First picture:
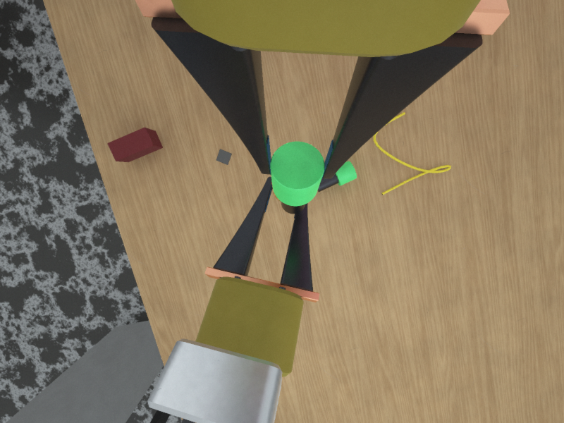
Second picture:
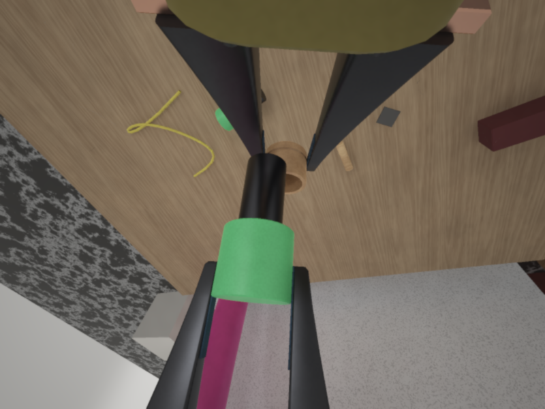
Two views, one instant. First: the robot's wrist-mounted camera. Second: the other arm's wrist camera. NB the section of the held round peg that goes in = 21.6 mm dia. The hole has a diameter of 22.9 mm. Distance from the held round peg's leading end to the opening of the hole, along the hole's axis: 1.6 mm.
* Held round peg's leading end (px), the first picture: (293, 202)
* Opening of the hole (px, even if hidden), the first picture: (286, 180)
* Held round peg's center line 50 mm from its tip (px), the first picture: (295, 178)
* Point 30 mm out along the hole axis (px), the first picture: (287, 164)
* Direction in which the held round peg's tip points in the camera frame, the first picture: [0.01, 0.30, 0.95]
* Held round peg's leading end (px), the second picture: (267, 165)
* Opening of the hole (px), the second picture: (284, 183)
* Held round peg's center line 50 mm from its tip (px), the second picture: (256, 255)
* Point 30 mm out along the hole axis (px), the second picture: (280, 228)
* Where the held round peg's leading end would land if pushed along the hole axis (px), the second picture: (267, 163)
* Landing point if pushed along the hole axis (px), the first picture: (293, 202)

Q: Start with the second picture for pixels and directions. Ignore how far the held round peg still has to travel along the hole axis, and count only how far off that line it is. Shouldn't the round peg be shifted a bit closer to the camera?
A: No

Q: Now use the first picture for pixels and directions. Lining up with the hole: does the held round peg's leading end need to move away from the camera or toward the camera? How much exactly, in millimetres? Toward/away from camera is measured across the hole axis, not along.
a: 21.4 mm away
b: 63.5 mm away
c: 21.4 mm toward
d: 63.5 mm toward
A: a

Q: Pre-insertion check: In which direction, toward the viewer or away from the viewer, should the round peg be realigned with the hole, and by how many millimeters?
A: Away from the viewer, 21.4 mm
